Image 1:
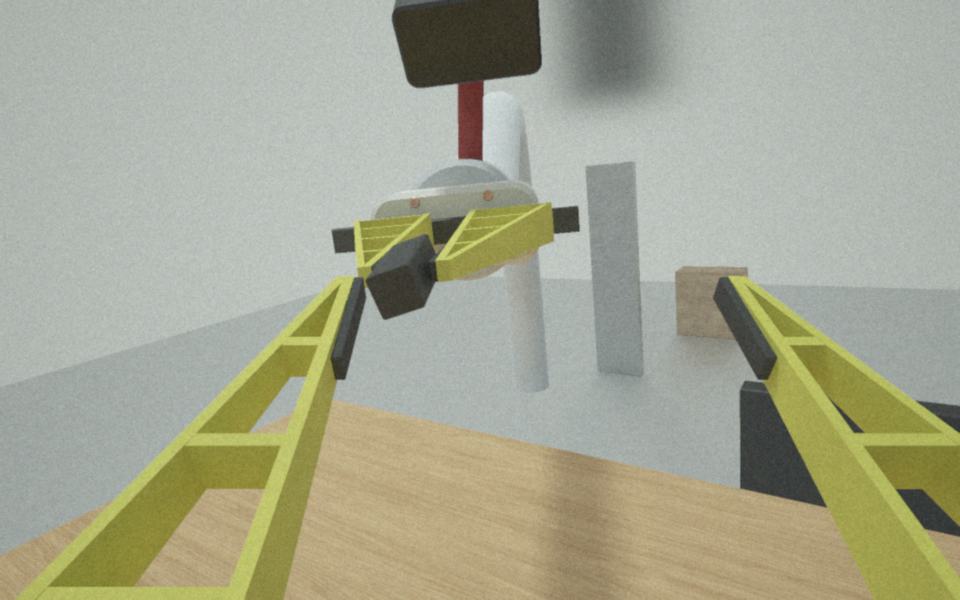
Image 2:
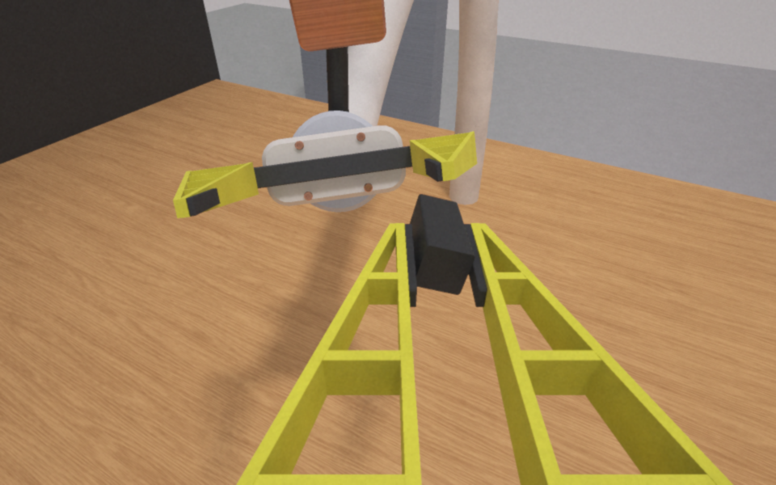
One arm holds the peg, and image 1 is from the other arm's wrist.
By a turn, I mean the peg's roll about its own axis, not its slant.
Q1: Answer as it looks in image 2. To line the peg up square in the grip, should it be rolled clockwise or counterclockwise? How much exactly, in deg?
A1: Counterclockwise, 14°

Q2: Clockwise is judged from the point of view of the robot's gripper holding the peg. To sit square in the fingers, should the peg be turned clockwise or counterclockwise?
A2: Counterclockwise

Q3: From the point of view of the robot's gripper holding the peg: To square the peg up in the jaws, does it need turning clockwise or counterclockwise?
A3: Counterclockwise
